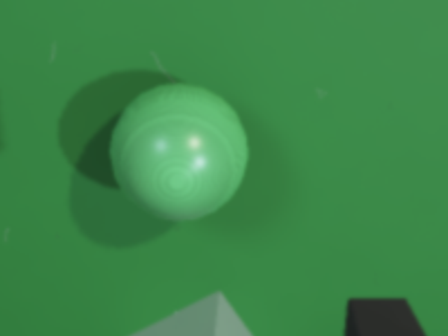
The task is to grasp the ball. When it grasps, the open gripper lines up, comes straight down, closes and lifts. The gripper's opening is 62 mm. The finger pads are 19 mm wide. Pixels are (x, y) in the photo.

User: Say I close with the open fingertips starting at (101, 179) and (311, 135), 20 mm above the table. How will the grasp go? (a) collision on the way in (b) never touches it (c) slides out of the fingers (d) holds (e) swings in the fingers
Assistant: d
